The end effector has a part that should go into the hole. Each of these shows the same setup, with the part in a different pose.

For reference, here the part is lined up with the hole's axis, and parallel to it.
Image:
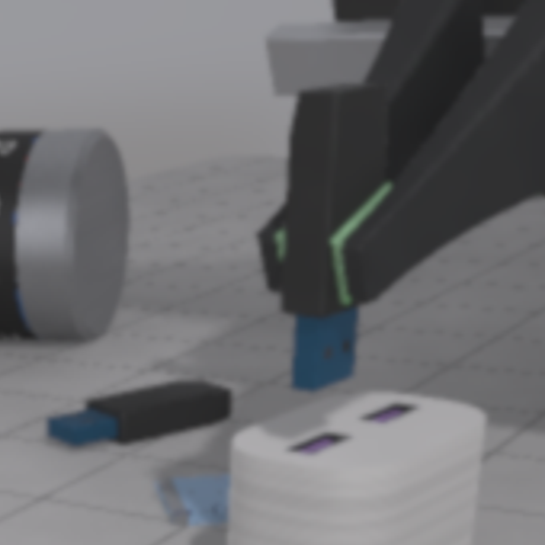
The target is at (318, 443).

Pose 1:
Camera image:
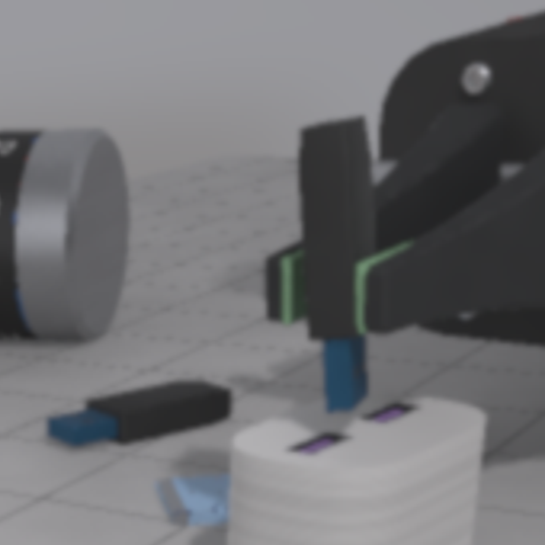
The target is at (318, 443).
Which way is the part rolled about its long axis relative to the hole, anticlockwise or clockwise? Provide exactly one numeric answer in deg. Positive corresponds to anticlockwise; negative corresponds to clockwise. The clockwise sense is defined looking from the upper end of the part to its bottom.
19

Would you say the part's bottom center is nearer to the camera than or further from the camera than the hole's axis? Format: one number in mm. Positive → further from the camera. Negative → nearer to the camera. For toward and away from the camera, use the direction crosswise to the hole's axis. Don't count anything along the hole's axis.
6.5

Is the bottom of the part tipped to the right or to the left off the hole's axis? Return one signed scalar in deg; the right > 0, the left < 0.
7

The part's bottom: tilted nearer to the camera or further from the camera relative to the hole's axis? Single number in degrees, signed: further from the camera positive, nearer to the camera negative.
-3

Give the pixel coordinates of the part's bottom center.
(347, 404)

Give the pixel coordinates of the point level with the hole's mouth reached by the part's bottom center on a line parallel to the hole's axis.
(345, 432)

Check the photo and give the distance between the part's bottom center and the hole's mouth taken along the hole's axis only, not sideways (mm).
4.8 mm

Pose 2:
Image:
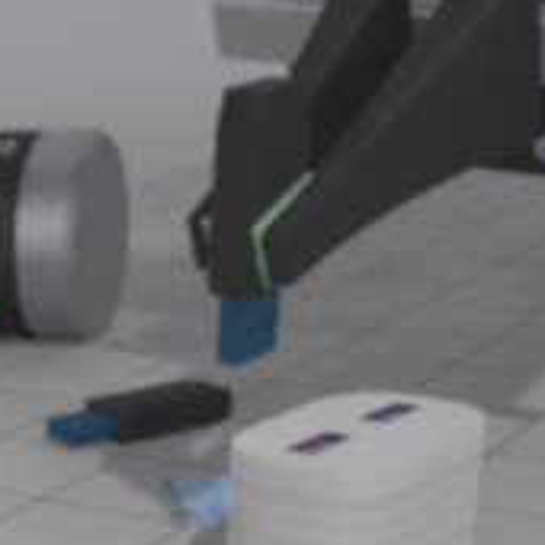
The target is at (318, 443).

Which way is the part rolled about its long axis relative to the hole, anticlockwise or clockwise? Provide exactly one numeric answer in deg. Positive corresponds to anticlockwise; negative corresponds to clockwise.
0

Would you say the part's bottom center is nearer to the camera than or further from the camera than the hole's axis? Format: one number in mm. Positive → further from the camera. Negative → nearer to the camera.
17.9

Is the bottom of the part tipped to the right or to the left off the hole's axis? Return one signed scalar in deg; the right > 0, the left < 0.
-2

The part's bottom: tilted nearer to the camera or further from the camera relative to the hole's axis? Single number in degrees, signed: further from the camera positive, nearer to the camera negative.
5

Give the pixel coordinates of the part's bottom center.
(246, 357)

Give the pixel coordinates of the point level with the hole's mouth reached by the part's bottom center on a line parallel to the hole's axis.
(243, 414)

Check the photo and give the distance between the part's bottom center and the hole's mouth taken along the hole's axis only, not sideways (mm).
10.2 mm

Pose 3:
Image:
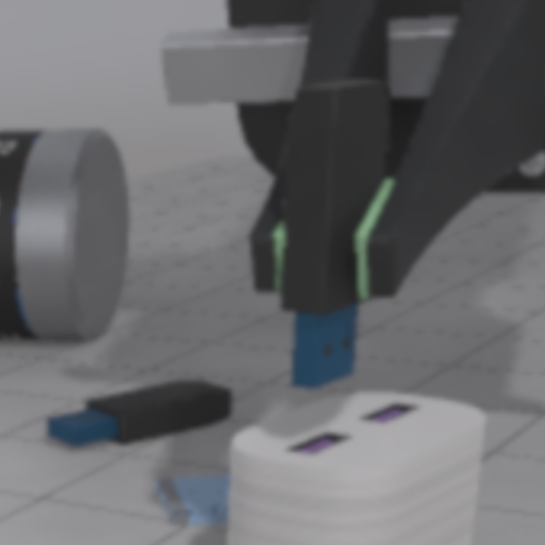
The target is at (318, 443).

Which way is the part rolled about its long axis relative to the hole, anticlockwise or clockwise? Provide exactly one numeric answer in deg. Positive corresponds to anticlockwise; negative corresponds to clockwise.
0

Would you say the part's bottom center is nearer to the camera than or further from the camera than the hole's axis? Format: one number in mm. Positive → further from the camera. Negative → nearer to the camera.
-0.2

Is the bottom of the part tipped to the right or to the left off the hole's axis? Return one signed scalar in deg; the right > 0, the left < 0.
0

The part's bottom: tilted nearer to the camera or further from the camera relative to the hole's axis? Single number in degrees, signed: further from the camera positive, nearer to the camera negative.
0

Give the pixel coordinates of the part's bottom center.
(322, 380)

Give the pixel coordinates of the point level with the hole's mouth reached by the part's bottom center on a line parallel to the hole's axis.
(318, 443)

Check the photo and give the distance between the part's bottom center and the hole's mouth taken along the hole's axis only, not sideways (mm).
10.5 mm

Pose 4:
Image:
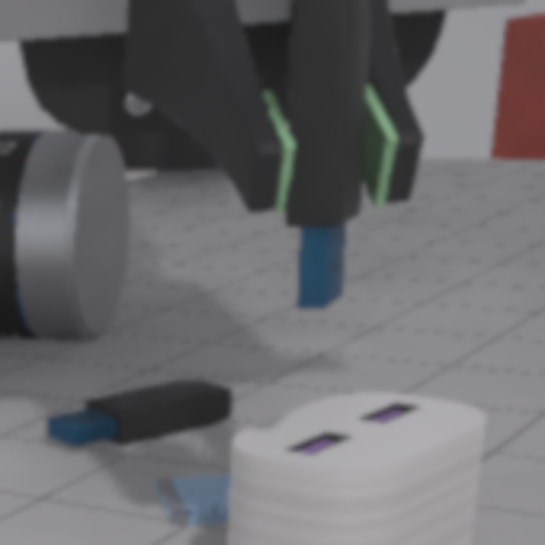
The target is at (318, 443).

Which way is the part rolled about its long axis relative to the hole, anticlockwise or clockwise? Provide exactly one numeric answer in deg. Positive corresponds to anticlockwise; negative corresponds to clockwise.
20

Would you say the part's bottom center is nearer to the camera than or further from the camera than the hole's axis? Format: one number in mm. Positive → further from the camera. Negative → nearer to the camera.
-5.7

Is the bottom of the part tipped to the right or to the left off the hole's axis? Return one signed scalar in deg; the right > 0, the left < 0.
1

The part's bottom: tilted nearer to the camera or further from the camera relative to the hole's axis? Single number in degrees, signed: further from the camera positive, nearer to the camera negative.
-2

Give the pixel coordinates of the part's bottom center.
(320, 302)

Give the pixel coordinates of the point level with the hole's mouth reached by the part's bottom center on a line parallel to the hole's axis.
(310, 453)

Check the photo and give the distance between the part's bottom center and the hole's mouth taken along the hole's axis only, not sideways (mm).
24.0 mm

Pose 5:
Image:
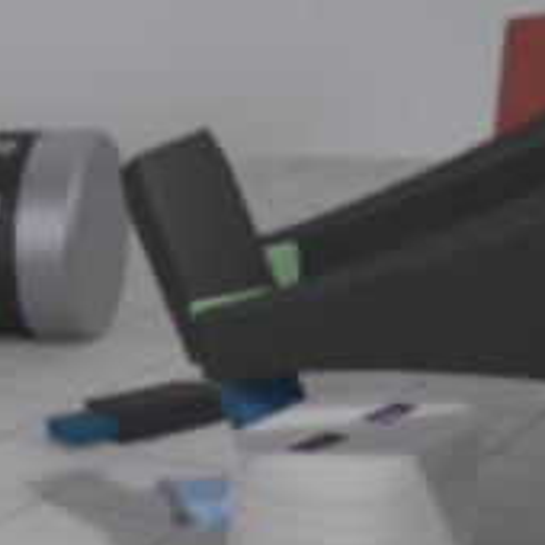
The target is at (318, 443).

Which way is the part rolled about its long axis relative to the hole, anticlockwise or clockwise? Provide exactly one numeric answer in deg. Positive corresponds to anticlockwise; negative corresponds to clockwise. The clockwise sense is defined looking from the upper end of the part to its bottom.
-24

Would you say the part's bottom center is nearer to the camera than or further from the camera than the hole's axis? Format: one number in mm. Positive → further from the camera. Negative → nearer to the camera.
-12.7

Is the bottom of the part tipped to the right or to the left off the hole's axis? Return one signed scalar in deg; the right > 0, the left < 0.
25

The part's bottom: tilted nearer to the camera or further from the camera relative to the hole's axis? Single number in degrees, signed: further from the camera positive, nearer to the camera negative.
-15

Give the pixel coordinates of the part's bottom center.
(270, 416)

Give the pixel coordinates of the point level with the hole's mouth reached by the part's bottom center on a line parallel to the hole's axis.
(268, 465)

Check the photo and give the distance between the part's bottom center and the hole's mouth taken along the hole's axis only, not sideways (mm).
8.0 mm
